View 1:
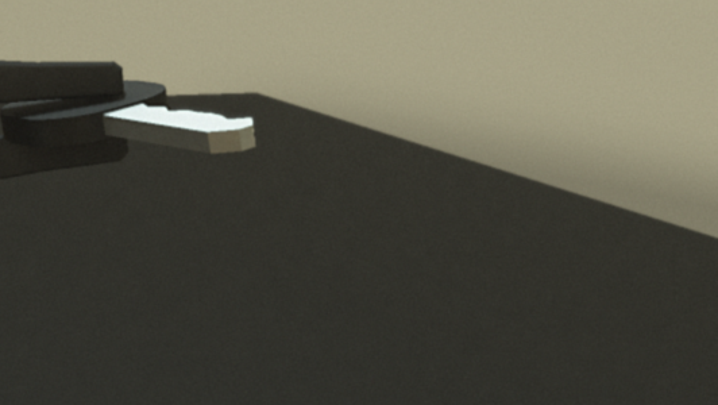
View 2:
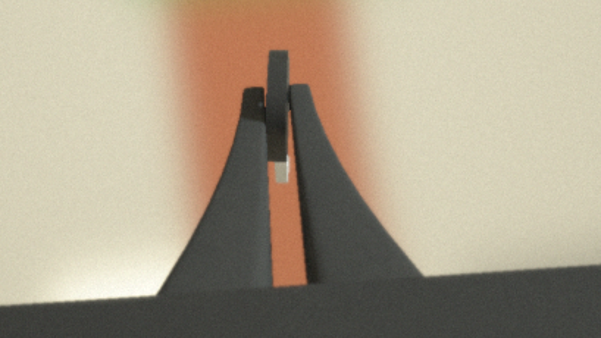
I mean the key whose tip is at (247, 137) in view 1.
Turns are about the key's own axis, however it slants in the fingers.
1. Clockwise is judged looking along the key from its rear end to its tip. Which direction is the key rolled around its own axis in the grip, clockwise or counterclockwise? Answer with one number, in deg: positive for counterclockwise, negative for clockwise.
-6

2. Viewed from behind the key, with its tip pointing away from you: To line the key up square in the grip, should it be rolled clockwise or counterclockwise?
Counterclockwise

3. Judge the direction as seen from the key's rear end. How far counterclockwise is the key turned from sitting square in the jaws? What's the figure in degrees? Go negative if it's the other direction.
-6

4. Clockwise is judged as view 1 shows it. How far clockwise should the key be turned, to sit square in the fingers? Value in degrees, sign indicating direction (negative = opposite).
6
